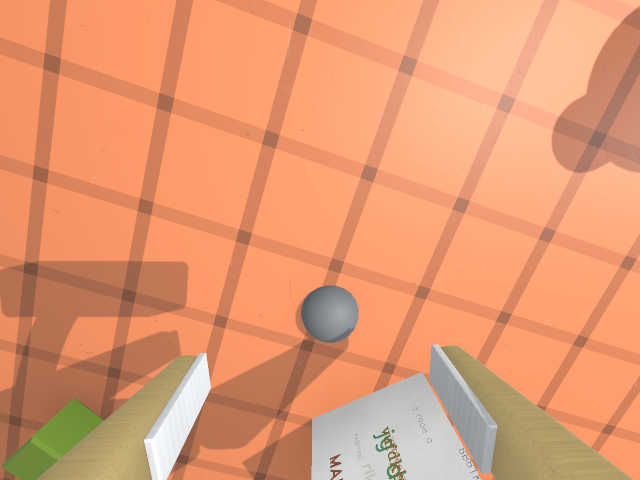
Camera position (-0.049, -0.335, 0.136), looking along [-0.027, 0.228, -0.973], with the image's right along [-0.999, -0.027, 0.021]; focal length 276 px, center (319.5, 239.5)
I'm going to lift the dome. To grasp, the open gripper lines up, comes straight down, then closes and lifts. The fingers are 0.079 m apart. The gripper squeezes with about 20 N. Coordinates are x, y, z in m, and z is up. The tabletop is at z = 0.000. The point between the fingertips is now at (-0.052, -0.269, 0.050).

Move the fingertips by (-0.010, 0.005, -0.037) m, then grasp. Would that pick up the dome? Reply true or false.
false

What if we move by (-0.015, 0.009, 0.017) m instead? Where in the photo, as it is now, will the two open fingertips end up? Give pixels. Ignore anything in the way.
(240, 431) and (496, 421)

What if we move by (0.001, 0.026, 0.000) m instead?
(211, 429) and (419, 420)

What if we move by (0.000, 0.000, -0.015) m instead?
(222, 343) and (414, 336)

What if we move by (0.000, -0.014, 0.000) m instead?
(206, 335) and (434, 327)

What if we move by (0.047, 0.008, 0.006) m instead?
(61, 401) and (297, 392)

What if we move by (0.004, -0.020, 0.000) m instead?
(192, 319) and (424, 311)
